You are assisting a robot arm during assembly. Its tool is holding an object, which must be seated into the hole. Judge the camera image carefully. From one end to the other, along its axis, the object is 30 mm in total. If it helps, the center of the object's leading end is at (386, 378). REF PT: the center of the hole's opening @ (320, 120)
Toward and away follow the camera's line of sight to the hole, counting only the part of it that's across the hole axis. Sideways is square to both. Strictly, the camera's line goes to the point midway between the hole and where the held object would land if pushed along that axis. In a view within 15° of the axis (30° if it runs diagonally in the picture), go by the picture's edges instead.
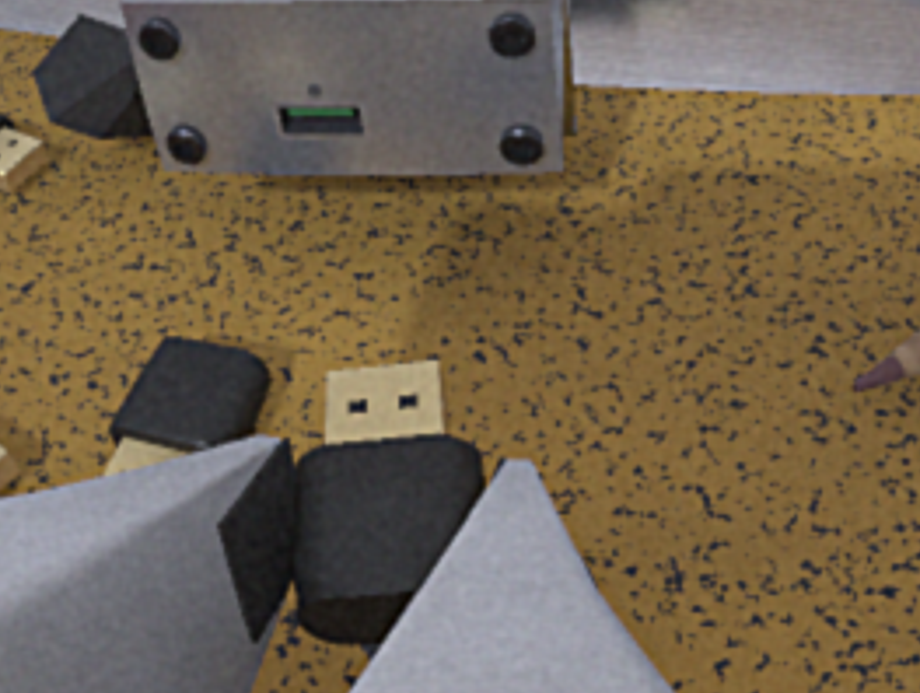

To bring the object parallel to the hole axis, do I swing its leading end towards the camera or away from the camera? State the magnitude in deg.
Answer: towards, 3°

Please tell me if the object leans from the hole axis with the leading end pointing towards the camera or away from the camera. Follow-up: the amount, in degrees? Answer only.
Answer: away, 3°

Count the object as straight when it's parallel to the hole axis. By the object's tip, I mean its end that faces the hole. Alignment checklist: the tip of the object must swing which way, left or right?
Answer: right

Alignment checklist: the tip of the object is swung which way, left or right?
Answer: left

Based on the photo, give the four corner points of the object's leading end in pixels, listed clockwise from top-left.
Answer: (326, 369), (438, 358), (446, 386), (337, 398)

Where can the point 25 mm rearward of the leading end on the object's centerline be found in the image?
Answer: (395, 573)

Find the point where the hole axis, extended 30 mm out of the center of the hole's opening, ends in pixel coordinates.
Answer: (273, 257)

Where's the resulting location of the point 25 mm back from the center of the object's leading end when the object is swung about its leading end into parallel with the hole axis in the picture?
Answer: (359, 575)

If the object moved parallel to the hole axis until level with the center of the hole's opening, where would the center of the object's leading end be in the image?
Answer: (430, 128)
